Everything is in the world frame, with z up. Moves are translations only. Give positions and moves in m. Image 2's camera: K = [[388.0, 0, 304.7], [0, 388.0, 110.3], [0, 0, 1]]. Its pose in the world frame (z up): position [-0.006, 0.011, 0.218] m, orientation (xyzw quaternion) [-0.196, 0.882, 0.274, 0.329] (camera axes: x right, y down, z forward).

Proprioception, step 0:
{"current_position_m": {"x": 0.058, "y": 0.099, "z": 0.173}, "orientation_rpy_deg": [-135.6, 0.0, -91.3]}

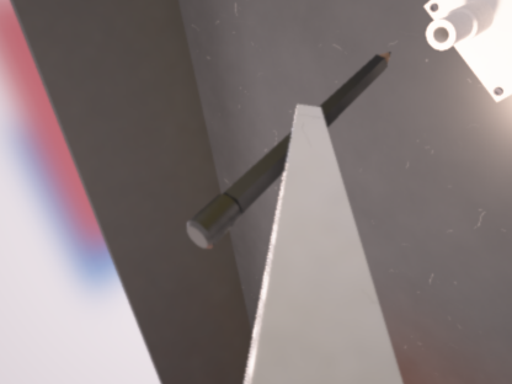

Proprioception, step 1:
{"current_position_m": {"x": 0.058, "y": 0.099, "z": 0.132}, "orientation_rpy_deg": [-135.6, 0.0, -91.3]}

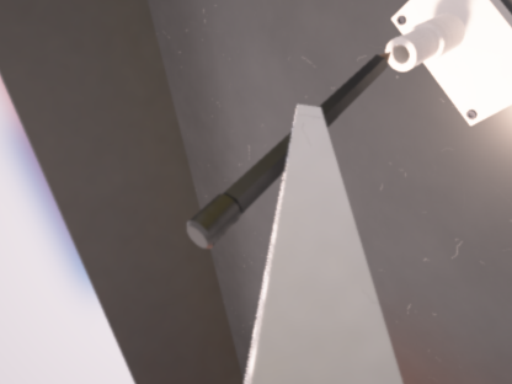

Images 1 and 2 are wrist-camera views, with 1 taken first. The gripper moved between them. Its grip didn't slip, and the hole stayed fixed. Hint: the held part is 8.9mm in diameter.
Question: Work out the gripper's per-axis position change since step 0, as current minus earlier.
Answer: {"x": 0.000, "y": 0.000, "z": -0.041}

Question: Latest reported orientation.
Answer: [-135.6, 0.0, -91.3]

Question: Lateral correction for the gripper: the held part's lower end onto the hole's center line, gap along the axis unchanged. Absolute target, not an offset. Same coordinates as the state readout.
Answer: {"x": 0.053, "y": 0.098, "z": 0.132}
